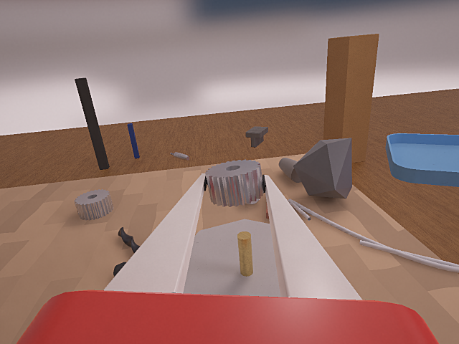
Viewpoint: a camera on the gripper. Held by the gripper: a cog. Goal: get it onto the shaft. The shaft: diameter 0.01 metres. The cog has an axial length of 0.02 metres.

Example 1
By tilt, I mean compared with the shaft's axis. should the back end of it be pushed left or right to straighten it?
right
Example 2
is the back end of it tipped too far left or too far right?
left
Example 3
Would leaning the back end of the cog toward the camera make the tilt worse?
No
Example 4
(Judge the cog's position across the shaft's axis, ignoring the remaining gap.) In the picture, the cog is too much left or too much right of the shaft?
Too much left
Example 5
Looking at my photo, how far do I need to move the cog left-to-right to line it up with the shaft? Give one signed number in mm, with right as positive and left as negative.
+3 mm
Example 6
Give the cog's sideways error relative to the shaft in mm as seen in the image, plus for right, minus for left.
-3 mm
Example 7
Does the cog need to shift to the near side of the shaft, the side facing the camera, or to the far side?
near
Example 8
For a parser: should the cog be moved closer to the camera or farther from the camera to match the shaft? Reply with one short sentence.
It should be moved closer to the camera.
